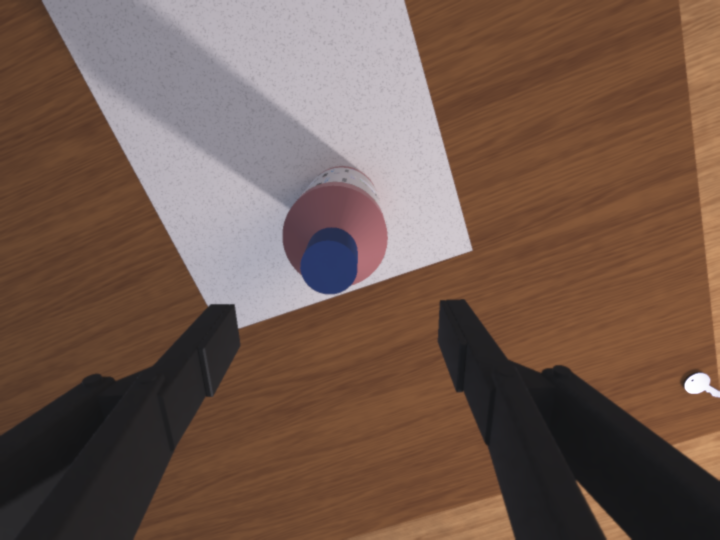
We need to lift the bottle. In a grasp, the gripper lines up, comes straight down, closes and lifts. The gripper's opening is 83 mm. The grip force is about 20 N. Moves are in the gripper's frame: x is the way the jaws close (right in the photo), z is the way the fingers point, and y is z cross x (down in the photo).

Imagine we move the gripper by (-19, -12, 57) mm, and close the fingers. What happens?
It's held firmly, and lifts cleanly.
